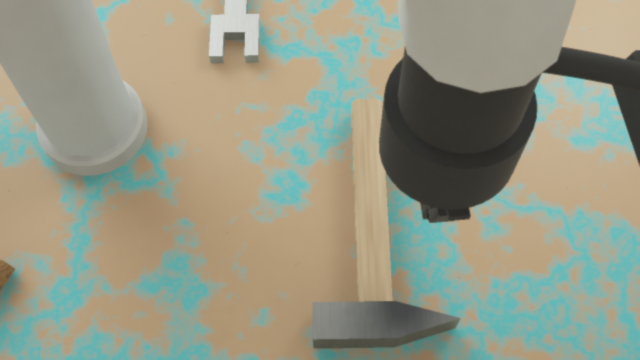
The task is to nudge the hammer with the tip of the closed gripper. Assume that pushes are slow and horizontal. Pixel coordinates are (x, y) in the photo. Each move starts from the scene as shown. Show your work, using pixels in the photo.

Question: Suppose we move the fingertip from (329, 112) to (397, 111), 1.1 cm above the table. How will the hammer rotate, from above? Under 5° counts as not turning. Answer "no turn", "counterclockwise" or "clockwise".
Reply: Center of mass: (371, 311)
Looking along the push, its line passes 17.6 cm left of the center of mass.
Pushing on the left turns it clockwise.
Answer: clockwise

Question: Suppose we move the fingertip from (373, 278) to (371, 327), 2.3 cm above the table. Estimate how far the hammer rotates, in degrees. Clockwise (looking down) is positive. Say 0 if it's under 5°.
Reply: Center of mass: (371, 311)
The line of the push goes through the center of mass.
That leaves almost no lever to turn it.
Answer: 0

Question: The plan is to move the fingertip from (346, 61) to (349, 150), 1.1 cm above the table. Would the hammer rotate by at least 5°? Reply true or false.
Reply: Center of mass: (371, 311)
Looking along the push, its line passes 1.2 cm right of the center of mass.
The fingertip meets that side 52° from head-on, so it slides along it, and the force ends up near the center of mass.
Answer: false
